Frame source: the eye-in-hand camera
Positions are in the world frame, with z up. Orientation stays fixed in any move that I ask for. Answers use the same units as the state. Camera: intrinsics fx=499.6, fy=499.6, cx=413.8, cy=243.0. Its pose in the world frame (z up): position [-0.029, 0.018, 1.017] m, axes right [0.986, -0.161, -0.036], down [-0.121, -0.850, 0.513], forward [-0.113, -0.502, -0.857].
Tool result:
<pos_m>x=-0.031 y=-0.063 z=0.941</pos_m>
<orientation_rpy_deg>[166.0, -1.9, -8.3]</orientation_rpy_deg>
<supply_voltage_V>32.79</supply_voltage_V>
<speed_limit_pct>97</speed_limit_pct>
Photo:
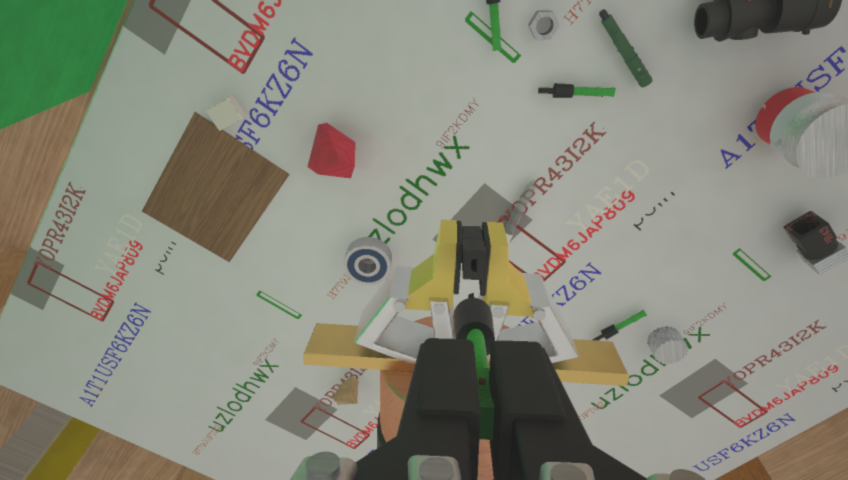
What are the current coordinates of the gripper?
x=-0.031 y=-0.063 z=0.941
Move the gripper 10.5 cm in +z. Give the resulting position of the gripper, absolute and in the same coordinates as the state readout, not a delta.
x=-0.031 y=-0.063 z=1.046
